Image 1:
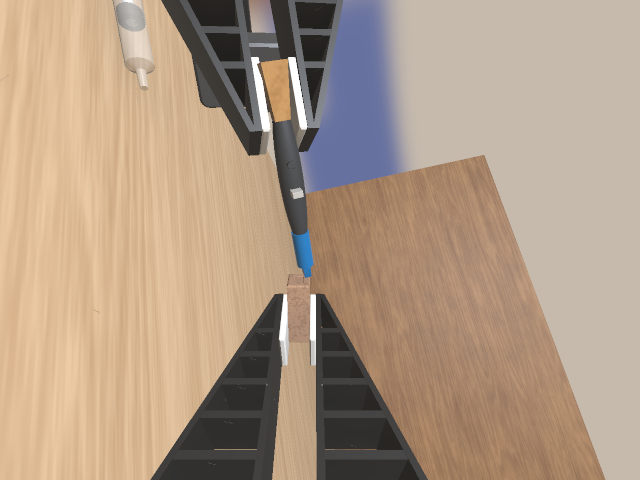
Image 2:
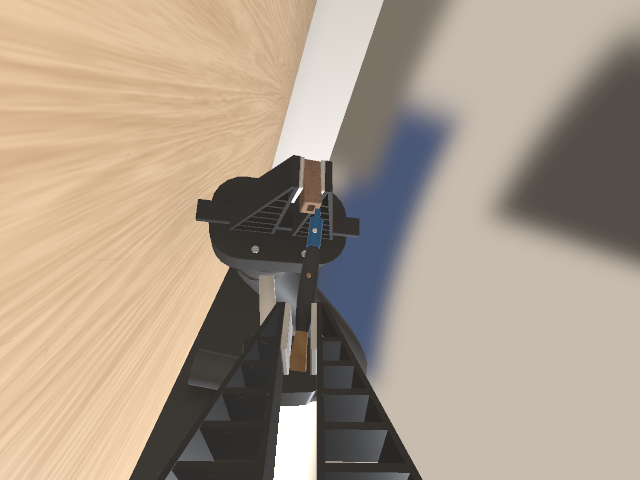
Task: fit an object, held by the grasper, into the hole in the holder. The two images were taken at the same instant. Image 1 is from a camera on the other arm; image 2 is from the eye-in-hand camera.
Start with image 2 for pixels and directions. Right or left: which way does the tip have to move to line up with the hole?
left
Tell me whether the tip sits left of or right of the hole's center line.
right
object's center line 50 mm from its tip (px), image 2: [302, 325]
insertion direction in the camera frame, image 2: [-0.04, -0.89, 0.45]
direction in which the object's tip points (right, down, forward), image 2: [0.12, -0.93, 0.36]
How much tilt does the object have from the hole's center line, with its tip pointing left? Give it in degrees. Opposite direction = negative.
-9
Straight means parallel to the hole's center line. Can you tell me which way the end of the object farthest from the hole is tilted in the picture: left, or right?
Left
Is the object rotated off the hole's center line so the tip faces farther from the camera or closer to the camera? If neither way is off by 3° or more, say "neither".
closer
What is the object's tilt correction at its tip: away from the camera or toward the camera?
The tip needs 6° away from the camera.
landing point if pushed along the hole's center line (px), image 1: [307, 278]
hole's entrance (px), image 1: [298, 279]
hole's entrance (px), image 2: [310, 208]
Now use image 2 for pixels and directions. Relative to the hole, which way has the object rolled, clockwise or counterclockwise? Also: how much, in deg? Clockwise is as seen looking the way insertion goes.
Can't tell exactly from this view: somewhere between 15° clockwise and 25° counterclockwise. I'd look again from closer, or from another side.
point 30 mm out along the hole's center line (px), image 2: [313, 270]
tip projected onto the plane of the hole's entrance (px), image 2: [317, 207]
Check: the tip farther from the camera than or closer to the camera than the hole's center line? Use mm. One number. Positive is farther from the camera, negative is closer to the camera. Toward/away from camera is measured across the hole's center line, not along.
-0.2
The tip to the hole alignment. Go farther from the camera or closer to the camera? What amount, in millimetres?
farther, 0.2 mm
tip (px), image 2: [317, 210]
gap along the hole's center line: 1.5 mm
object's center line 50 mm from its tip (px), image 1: [282, 128]
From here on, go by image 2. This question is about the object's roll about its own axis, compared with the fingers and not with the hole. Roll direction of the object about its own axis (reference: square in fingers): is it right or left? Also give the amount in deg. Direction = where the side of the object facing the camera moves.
Unclear from this view: somewhere between 8° left and 32° right. I'd look again from closer, or from another side.
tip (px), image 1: [307, 274]
